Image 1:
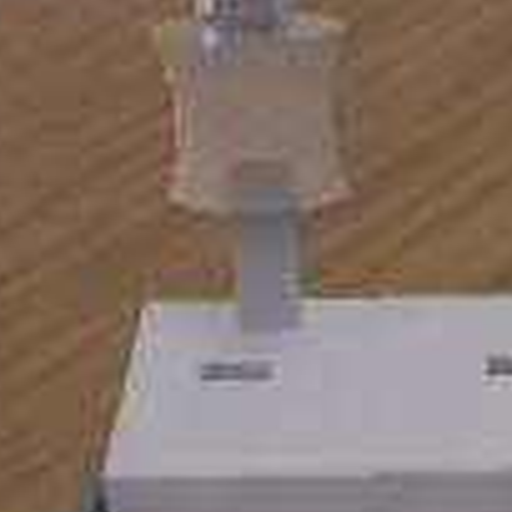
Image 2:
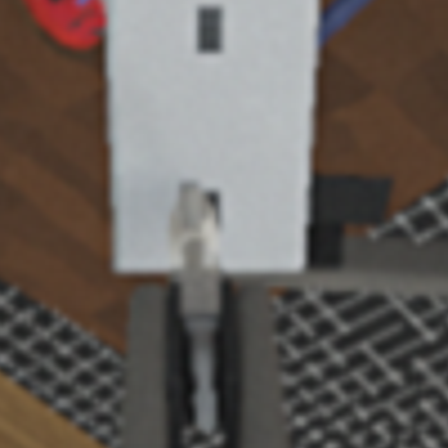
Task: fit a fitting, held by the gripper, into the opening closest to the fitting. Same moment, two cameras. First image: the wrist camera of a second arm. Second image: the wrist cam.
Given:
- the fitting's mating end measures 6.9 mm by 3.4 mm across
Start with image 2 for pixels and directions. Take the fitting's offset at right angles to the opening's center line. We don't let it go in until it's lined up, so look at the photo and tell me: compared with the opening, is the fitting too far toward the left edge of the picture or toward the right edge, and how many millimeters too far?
Toward the left edge, 3 mm
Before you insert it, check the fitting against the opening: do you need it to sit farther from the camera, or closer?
Farther
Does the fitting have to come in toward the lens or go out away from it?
out
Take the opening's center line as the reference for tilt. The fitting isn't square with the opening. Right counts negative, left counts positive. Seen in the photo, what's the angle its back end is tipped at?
-2°
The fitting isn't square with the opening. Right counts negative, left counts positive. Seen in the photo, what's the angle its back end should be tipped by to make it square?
2°
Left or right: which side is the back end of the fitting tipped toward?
Right
